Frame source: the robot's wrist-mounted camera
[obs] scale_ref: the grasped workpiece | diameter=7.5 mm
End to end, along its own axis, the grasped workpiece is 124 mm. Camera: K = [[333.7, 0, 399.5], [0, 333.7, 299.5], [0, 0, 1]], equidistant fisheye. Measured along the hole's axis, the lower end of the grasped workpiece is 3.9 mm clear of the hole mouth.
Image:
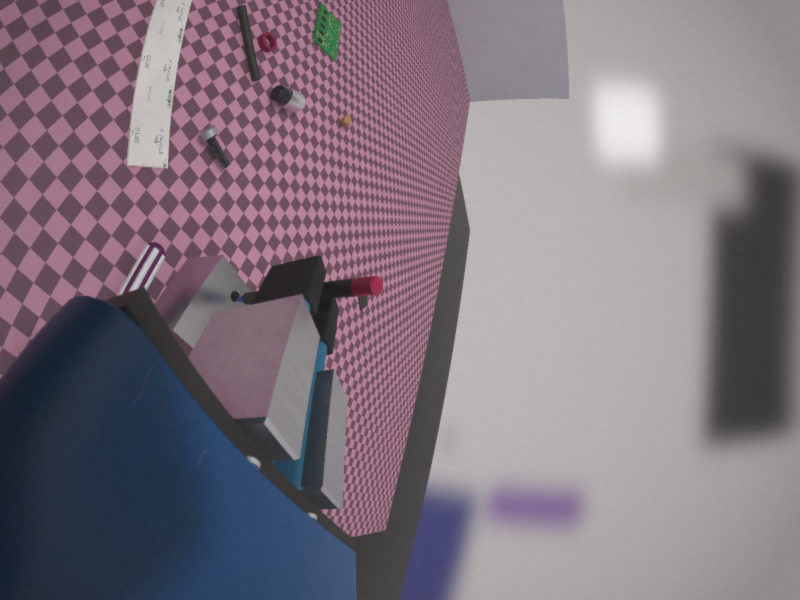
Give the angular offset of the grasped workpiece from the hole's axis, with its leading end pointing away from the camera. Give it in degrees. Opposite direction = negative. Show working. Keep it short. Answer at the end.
Leading end at (235, 299)
50 mm back along its center line: (274, 295)
If it were straight, that would be at (292, 302)
The difference has a component of 15.8 px closer to the camera
At about 1.15 px/mm, that's 15.8 / 1.15 = 13.7 mm
Its rear end leans asin(13.7 / 50) = 16° that way, so its leading end points farther from the camera
So: 16

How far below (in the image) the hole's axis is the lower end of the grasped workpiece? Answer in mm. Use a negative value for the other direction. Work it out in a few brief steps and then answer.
Leading end at (235, 299), hole at (235, 296)
Gap along the axis ≈ 3.9 mm
Pushed straight in, it lands at (232, 299)
Its miss has a component of 3.4 px down in the image
Scale that way ≈ 1.5 px/mm
Offset = 3.4 / 1.5 = 2.3 mm
So: 2.3

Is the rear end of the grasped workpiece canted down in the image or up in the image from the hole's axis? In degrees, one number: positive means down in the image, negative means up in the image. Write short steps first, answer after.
Leading end at (235, 299)
50 mm back along its center line: (274, 295)
If it were straight, that would be at (292, 302)
The difference has a component of 6.2 px up in the image
At about 1.81 px/mm, that's 6.2 / 1.81 = 3.4 mm
Its rear end leans asin(3.4 / 50) = 4° that way, so its leading end points down in the image
So: -4

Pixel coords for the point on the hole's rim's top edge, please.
(235, 290)

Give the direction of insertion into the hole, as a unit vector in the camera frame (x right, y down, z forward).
[-0.94, -0.03, 0.35]

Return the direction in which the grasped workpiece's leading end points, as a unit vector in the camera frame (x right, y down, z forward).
[-0.80, 0.05, 0.59]

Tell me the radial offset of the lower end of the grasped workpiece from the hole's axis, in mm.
3.8
